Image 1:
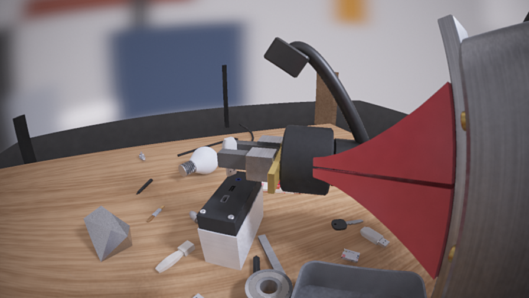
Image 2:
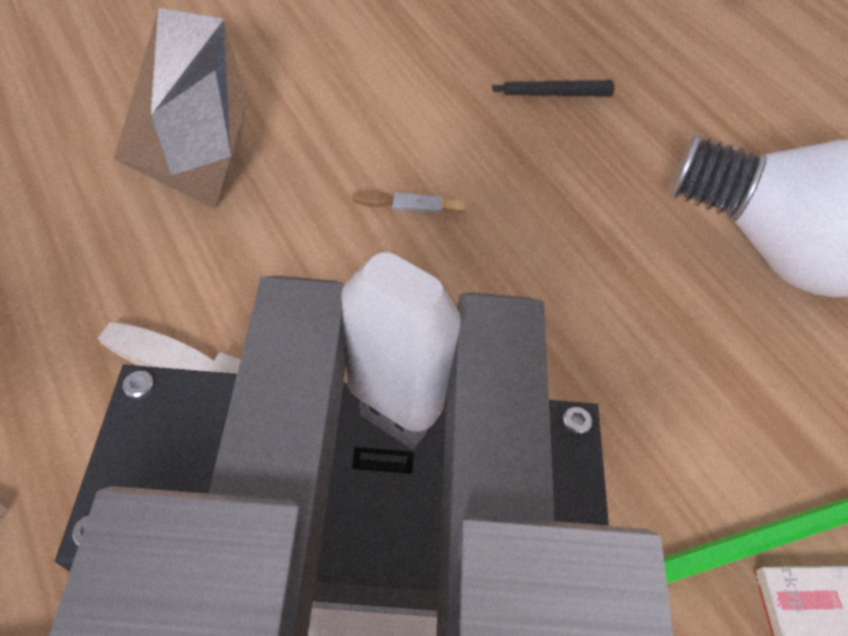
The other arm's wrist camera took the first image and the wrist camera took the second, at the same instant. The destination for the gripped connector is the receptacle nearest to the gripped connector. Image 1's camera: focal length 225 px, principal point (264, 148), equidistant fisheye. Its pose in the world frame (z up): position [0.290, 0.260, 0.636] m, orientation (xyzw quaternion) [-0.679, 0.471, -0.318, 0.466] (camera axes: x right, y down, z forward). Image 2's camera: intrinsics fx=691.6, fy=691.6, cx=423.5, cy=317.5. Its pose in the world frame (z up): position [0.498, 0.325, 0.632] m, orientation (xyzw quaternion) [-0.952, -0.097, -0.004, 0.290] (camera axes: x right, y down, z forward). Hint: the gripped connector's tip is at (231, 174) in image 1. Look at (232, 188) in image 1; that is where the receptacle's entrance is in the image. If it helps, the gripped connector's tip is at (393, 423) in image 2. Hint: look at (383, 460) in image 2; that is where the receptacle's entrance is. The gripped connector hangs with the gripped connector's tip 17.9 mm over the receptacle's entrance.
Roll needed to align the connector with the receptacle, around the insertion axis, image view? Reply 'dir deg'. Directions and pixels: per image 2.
ccw 30.3
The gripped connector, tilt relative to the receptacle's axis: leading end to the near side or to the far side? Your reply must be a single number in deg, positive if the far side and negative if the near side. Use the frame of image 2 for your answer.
0.0
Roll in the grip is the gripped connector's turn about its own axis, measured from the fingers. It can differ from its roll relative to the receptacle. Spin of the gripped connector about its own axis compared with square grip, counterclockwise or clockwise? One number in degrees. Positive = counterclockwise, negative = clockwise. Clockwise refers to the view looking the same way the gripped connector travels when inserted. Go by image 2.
-30.3
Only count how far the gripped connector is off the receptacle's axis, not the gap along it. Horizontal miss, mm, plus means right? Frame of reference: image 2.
1.6 mm
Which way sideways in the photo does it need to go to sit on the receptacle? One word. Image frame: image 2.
left
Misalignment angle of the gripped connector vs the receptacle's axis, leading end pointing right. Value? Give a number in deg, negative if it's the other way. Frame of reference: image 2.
0.0
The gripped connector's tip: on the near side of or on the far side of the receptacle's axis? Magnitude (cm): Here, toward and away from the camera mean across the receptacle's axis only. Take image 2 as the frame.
far side, 0.01 cm
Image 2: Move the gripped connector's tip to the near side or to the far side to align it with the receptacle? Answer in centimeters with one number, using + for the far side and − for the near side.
-0.01
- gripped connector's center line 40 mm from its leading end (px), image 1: (229, 141)
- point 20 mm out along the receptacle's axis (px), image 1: (230, 173)
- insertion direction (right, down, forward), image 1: [0.01, 0.93, 0.36]
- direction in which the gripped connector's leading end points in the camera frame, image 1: [0.01, 0.93, 0.36]
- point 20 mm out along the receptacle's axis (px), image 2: (384, 418)
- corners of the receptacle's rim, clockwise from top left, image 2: (354, 446), (414, 451), (412, 474), (351, 469)
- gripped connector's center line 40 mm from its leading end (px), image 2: (401, 297)
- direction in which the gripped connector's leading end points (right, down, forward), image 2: [-0.06, 0.55, 0.83]
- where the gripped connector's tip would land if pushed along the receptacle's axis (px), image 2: (390, 460)
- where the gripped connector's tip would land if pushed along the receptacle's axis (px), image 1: (232, 187)
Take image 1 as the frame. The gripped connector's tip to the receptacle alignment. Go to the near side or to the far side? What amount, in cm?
near side, 0.15 cm
